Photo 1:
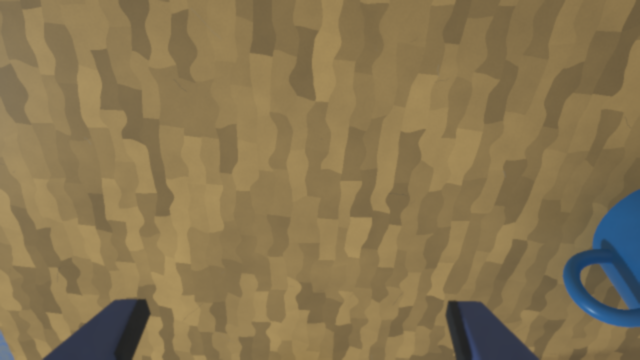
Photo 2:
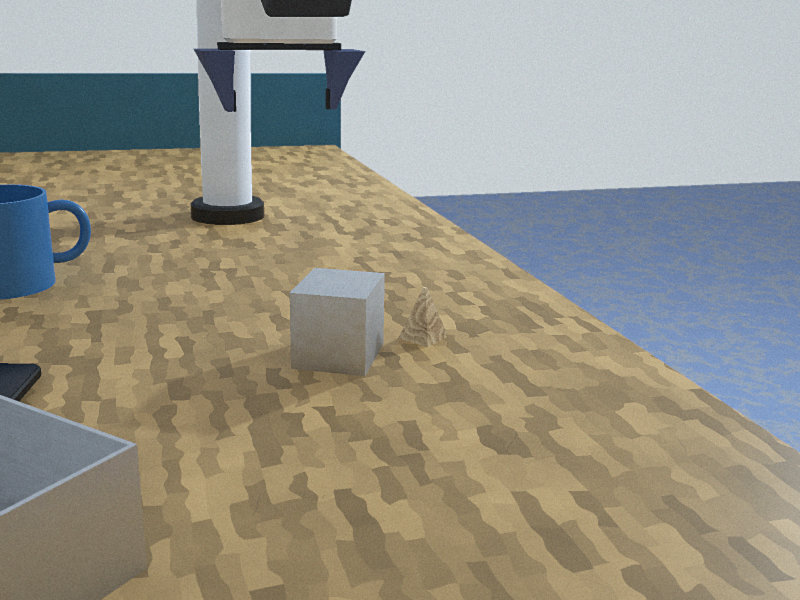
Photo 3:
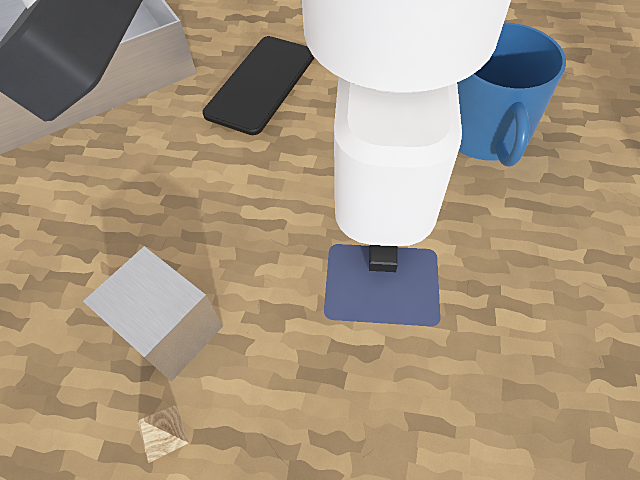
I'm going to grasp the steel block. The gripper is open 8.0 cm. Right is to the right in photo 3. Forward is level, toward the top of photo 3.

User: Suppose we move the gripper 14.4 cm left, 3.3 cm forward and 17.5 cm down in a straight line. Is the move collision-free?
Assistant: No
